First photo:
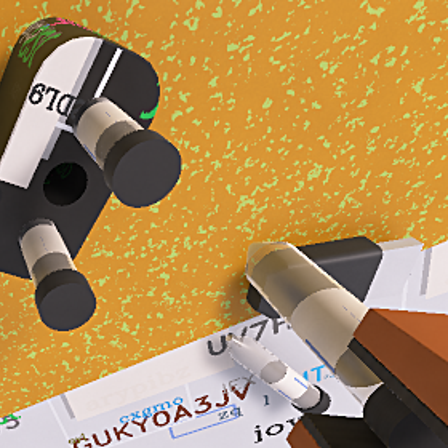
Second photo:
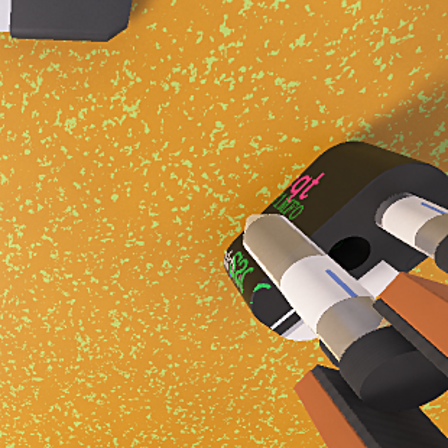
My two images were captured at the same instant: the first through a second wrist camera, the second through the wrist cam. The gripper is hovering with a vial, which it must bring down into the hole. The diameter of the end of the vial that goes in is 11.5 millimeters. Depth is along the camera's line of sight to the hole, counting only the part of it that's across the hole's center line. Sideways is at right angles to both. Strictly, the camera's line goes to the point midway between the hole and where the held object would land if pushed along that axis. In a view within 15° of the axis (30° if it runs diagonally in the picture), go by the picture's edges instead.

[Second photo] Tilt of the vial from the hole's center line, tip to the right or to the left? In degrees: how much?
left, 5°

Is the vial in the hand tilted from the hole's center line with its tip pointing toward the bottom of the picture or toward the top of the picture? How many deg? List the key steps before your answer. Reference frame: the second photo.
Tip at (251, 219)
50 mm back along its center line: (346, 318)
If it were straight, that would be at (329, 298)
The difference has a component of 20.9 px toward the bottom of the picture
At about 4.95 px/mm, that's 20.9 / 4.95 = 4.2 mm
Its tail end leans asin(4.2 / 50) = 5° that way, so its tip points toward the top of the picture
So: up, 5°

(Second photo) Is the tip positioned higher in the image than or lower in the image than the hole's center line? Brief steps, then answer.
Tip at (251, 219), hole at (348, 254)
Gap along the axis ≈ 24.5 mm
Pushed straight in, it lands at (229, 196)
Its miss has a component of 53.3 px toward the top of the picture
Scale that way ≈ 3.15 px/mm
Offset = 53.3 / 3.15 = 16.9 mm
So: higher

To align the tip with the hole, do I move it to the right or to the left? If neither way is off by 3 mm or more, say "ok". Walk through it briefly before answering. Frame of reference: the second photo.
Tip at (251, 219), hole at (348, 254)
Gap along the axis ≈ 24.5 mm
Pushed straight in, it lands at (229, 196)
Its miss has a component of 137.4 px to the left
Scale that way ≈ 3.3 px/mm
Offset = 137.4 / 3.3 = 41.6 mm
So: right
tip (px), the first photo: (254, 247)
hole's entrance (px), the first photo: (65, 184)
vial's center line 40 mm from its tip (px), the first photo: (338, 329)
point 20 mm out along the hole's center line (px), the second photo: (380, 279)
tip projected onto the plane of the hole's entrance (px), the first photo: (212, 209)

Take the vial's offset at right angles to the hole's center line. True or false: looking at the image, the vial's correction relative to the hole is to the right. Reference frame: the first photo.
False

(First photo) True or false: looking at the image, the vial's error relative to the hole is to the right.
True
